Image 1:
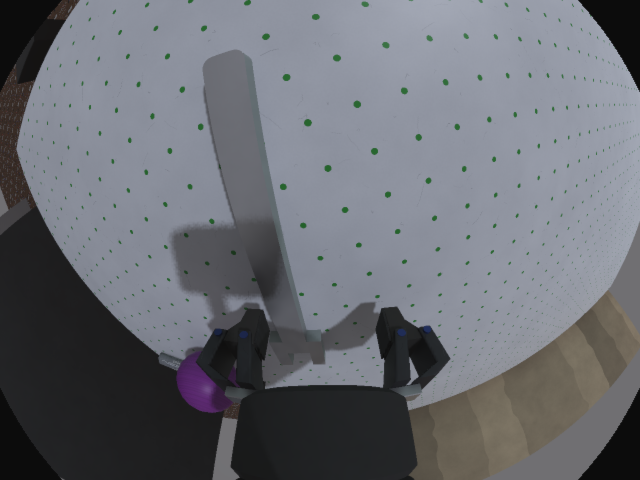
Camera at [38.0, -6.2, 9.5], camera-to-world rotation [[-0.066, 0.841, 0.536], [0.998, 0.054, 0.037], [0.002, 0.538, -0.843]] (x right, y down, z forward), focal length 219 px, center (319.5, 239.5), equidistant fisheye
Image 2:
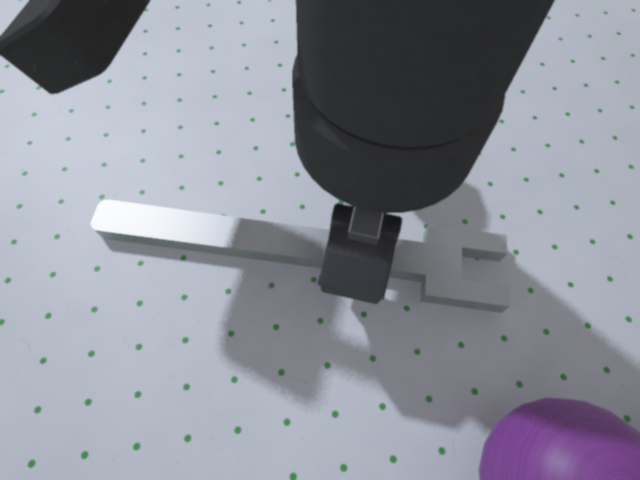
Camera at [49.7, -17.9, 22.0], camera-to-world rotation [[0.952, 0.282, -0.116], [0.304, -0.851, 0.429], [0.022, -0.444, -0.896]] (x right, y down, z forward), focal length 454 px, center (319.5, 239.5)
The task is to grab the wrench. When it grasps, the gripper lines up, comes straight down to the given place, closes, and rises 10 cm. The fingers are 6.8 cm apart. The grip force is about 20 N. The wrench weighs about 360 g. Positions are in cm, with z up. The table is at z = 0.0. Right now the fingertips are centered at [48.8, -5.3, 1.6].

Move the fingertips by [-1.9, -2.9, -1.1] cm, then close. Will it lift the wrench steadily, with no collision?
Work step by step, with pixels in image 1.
Open fingertips: [222, 282] and [334, 283]
Their height above the table: 0.5 cm
Way in: clear.
The fingers overlap it by 0.5 cm from their tips.
Width at the pads: 1.9 cm
Once gripped, the pads press on it head-on.
Weight: about 360 g
Center of mass: [276, 283], 0.0 cm horizontally from the middle of where it's gripped
The pads can hold that.
Answer: Yes.
